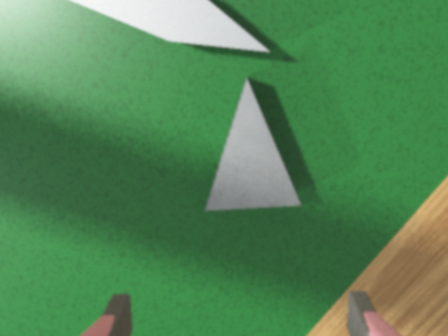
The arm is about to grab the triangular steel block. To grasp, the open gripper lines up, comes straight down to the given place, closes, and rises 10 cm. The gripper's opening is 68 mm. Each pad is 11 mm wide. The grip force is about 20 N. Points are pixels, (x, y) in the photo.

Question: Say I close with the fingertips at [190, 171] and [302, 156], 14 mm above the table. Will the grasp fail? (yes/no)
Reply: no
